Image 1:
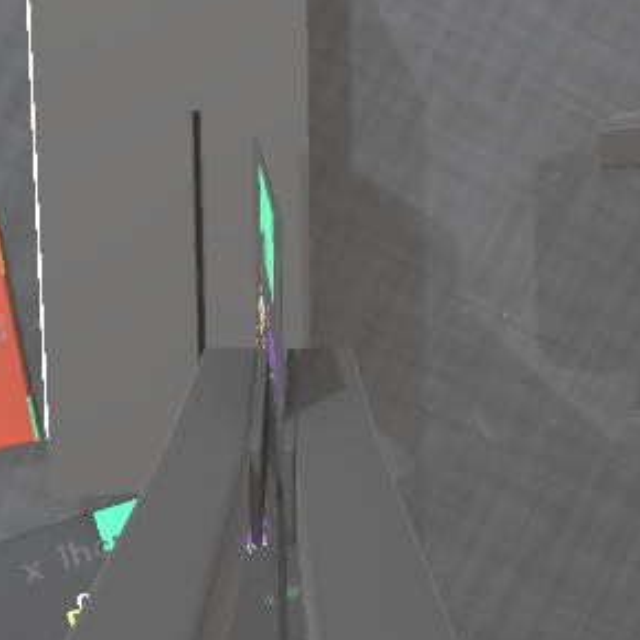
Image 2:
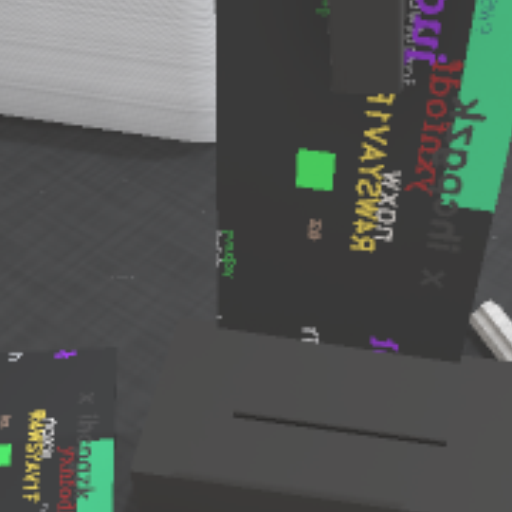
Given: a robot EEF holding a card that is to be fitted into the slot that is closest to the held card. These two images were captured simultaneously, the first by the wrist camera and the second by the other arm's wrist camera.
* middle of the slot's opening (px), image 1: [200, 251]
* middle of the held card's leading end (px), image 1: [258, 295]
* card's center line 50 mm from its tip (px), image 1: [268, 371]
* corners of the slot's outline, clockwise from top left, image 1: [193, 117], [200, 117], [206, 380], [199, 381]
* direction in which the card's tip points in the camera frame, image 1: [-0.06, -0.15, 0.99]
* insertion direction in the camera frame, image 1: [-0.19, -0.17, 0.97]
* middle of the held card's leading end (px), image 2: [338, 344]
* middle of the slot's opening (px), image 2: [337, 428]
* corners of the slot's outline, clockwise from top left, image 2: [236, 412], [441, 440], [440, 445], [235, 416]
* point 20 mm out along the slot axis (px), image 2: [341, 377]
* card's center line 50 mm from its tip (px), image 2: [360, 137]
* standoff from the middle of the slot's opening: 37.2 mm
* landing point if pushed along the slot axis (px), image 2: [331, 445]
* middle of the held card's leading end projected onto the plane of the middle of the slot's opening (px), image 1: [228, 254]
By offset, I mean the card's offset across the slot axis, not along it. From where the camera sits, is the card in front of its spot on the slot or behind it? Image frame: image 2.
in front
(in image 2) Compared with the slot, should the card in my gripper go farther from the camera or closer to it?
It should go farther from the camera.
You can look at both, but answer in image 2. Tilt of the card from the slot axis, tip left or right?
left
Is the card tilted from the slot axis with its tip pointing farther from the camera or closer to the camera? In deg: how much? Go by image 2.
closer, 7.3°
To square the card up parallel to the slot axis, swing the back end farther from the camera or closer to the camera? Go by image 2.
closer
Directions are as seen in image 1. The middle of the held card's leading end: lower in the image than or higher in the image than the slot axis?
lower
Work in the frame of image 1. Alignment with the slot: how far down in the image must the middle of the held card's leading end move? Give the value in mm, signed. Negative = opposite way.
-0.8
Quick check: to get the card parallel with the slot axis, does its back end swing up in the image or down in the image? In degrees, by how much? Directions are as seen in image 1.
down, 0.9°
